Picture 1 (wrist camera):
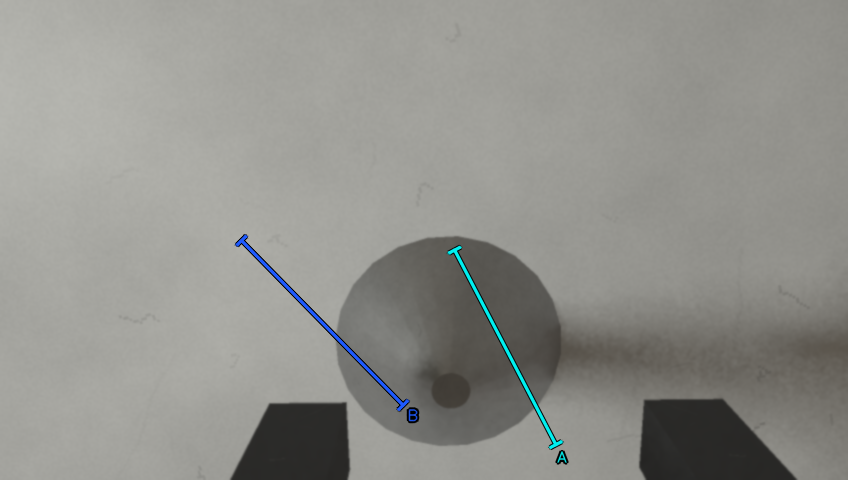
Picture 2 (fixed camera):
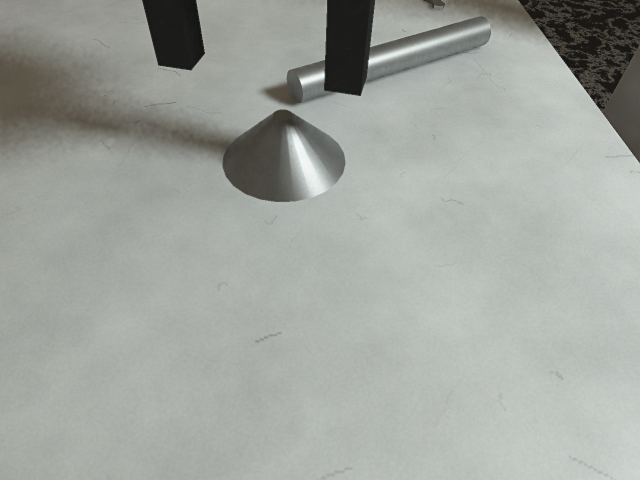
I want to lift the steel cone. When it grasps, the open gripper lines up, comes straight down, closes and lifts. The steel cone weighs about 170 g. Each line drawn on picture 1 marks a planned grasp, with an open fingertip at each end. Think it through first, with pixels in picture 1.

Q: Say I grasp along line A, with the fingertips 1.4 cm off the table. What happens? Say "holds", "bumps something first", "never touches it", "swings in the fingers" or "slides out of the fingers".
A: Open fingertips: (454, 250) and (555, 444)
Way in: clear.
The fingers overlap it by 0.7 cm from their tips.
They meet a corner or a slope.
That's too steep for friction to hold.
Answer: slides out of the fingers
